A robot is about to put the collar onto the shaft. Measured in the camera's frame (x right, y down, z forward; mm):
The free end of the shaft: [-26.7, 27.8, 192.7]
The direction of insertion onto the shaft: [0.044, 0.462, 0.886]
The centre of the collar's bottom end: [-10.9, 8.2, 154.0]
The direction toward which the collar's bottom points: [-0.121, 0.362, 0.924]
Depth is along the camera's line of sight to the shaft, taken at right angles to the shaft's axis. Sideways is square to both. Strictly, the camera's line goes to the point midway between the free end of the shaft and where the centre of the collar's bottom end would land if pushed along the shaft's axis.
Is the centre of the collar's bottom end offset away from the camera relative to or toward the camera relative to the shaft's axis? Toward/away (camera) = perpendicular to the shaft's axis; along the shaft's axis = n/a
toward

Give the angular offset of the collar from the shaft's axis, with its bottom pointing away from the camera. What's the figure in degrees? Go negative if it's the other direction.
9

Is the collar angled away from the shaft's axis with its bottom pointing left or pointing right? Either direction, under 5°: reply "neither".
left

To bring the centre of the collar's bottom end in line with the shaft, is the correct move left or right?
left
